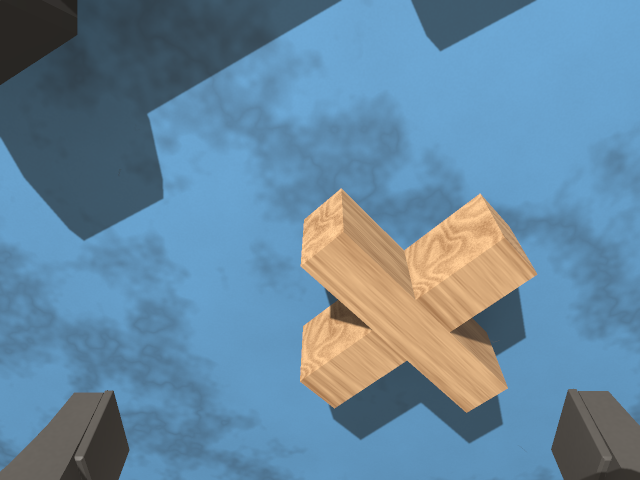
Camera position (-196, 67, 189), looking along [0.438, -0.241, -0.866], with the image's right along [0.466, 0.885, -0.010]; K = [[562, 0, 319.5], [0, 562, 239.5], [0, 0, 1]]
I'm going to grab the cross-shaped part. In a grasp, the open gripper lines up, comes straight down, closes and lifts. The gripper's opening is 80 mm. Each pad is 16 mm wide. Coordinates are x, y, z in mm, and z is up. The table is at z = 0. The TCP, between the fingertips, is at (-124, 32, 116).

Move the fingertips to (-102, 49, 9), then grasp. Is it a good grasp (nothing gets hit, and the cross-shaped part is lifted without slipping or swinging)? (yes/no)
no

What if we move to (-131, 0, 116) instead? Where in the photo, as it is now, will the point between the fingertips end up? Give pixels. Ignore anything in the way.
(169, 447)

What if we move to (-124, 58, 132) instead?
(497, 443)

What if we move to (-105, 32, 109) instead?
(377, 447)

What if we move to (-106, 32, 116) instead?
(379, 474)

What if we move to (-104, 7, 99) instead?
(282, 451)

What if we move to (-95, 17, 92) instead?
(333, 436)
